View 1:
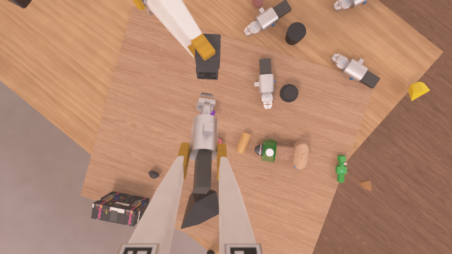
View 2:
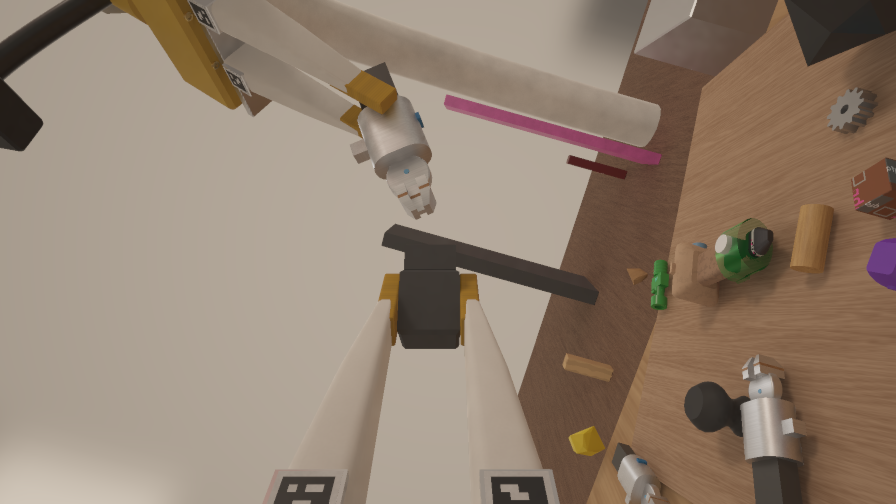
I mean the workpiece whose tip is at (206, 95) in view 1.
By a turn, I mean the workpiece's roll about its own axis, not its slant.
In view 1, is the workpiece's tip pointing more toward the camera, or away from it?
away
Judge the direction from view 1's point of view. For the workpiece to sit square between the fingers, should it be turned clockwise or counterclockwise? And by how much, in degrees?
counterclockwise, 10.9°
